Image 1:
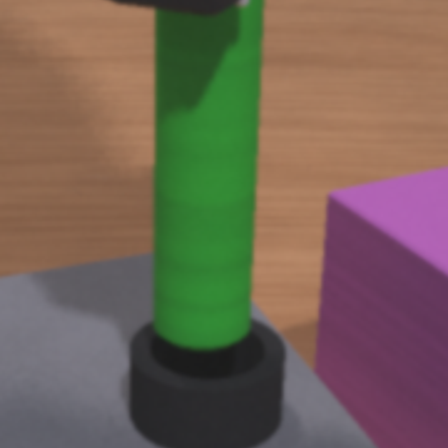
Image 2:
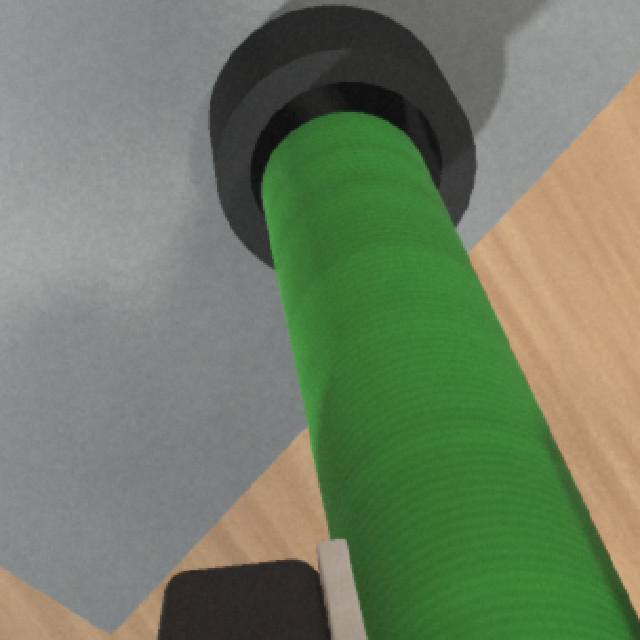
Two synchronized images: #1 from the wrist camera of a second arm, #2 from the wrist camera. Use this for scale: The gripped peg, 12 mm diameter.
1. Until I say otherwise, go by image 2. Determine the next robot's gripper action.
It's lined up and straight, so guide it straight in.
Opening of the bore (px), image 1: [207, 348]
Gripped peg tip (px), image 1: [201, 330]
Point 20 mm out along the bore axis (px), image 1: [211, 203]
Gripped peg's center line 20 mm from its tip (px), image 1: [205, 182]
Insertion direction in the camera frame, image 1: [-0.01, 0.82, 0.58]
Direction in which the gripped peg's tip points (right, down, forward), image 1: [-0.01, 0.82, 0.57]
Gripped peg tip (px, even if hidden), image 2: [342, 181]
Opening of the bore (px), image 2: [346, 170]
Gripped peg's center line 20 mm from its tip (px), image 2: [393, 336]
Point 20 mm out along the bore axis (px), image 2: [395, 317]
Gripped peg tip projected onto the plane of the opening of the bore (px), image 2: [336, 164]
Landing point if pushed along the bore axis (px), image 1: [201, 349]
